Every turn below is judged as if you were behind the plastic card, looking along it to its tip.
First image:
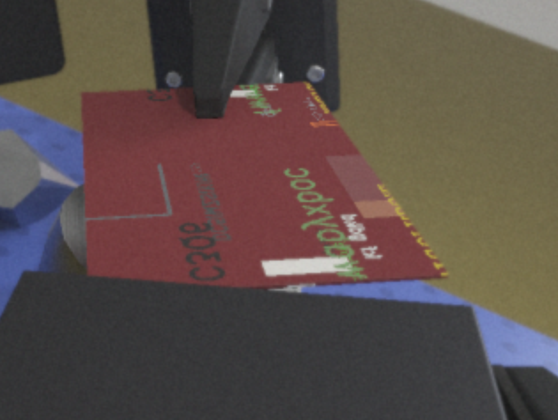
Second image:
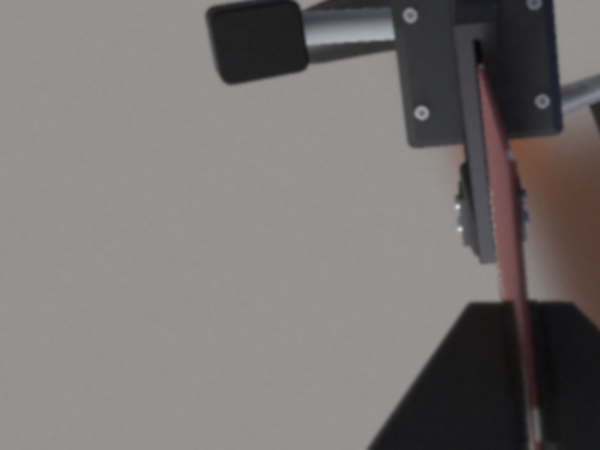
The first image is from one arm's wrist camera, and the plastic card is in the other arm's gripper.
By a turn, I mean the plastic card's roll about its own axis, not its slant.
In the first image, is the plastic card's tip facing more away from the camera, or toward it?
Toward
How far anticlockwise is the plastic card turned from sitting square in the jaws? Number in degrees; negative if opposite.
+5
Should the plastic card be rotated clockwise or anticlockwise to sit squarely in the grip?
Clockwise
